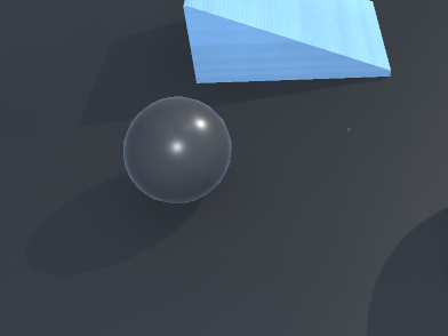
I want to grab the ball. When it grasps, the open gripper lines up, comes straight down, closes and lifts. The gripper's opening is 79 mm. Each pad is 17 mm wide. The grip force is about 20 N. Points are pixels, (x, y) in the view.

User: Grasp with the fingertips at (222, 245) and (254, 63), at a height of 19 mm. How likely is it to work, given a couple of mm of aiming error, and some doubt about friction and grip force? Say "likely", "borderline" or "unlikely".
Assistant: unlikely
